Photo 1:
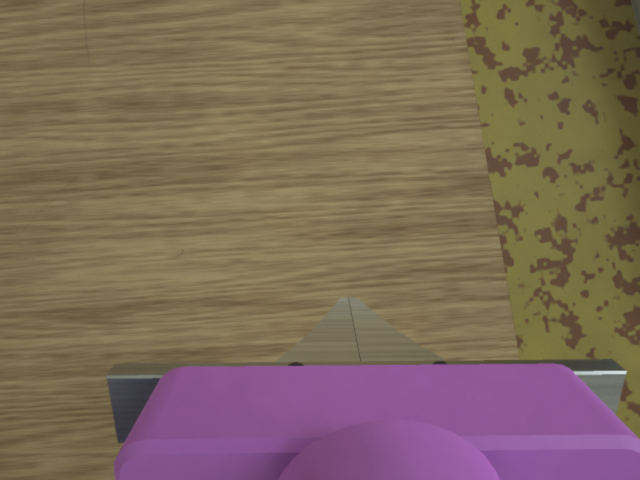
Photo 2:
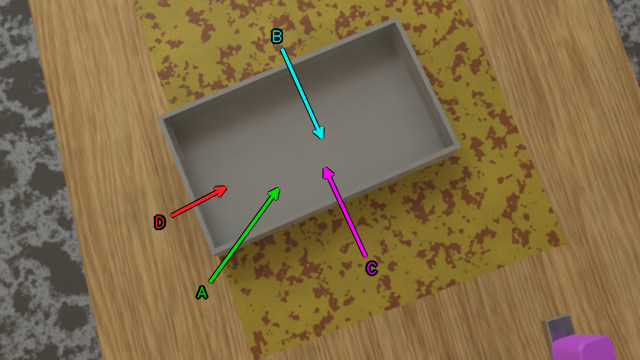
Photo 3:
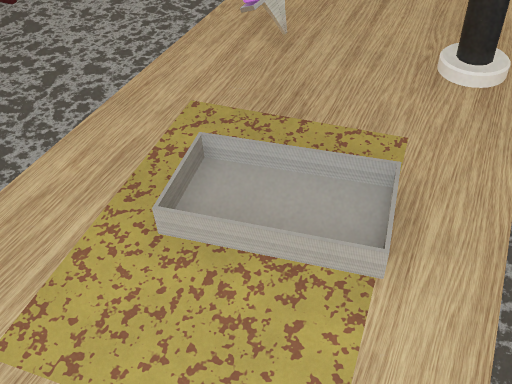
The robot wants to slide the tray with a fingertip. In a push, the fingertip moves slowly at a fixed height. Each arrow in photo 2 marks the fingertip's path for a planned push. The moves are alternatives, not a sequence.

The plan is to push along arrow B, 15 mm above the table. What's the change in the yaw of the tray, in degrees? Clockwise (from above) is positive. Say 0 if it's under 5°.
20

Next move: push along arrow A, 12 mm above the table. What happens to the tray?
It slides, and turns clockwise by about 15° (seen from above).
